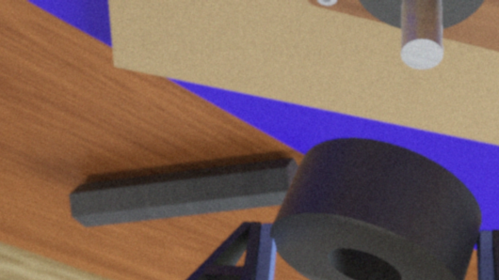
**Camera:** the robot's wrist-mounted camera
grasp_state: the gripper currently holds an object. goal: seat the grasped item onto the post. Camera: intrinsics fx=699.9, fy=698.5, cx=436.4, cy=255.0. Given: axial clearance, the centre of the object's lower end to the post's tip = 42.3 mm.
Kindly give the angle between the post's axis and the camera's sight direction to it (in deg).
46

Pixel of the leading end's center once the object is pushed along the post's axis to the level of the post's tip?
[394, 17]

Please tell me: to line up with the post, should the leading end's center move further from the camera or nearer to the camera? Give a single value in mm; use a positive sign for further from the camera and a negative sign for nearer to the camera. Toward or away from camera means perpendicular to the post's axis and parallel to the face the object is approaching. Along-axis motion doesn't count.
10.1

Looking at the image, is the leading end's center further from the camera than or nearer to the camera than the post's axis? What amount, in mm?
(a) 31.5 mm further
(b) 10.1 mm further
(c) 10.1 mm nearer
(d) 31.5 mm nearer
c

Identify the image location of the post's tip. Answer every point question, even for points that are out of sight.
[422, 54]

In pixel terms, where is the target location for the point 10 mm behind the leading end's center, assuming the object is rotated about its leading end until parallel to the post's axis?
[390, 248]

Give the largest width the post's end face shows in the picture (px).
42

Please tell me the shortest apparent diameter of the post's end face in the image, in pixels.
30

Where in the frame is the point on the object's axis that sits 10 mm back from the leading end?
[372, 246]

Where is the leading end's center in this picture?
[391, 196]

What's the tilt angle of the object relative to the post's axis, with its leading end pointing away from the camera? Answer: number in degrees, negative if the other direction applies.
-2

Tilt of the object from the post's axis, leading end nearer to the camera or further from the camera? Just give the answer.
nearer
